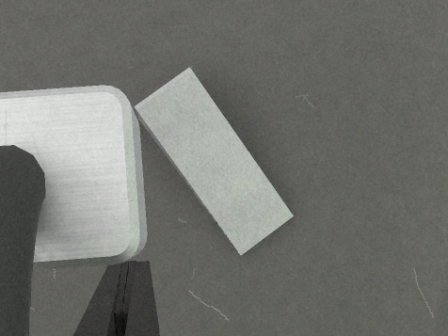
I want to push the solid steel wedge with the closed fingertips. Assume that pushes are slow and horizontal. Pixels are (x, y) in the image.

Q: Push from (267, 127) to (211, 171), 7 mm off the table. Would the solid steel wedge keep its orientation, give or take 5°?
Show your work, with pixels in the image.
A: In the image, it goes mostly left.
The center of mass is at (201, 146).
The push's line passes below the center of mass.
Pushing left, below the center of mass, turns it clockwise.
Answer: No.
